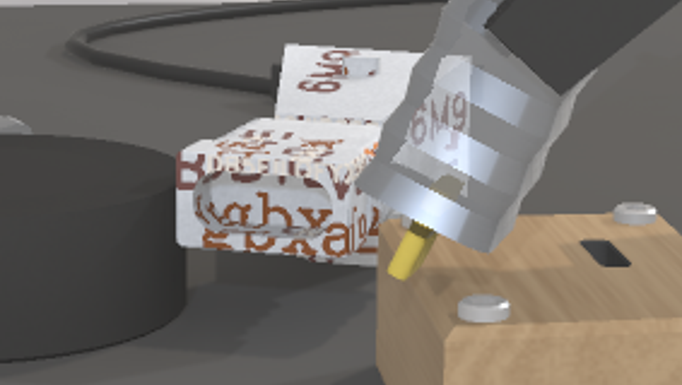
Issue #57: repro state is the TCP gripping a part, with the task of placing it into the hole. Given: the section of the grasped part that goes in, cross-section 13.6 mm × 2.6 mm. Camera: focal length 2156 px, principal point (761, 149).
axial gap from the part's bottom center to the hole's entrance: 2.6 mm
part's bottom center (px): (404, 268)
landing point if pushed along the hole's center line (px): (403, 289)
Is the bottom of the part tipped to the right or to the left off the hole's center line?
left
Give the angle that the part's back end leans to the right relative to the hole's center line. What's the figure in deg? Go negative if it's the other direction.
26
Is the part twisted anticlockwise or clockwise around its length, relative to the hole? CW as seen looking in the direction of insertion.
clockwise
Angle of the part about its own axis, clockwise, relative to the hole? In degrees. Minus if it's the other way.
20
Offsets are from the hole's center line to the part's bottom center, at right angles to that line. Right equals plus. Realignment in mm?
25.3 mm
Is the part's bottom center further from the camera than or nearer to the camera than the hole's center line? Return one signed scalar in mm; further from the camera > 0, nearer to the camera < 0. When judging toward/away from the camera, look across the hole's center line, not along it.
-20.0
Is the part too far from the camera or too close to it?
Too close to the camera, by 20.0 mm.
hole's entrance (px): (605, 252)
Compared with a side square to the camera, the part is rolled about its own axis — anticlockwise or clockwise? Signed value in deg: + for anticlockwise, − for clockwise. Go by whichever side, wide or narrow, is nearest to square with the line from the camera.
-5
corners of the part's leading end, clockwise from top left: (385, 272), (404, 256), (421, 265), (404, 281)
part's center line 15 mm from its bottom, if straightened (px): (406, 148)
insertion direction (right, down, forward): [-0.05, 0.98, 0.20]
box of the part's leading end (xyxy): [385, 256, 421, 281]
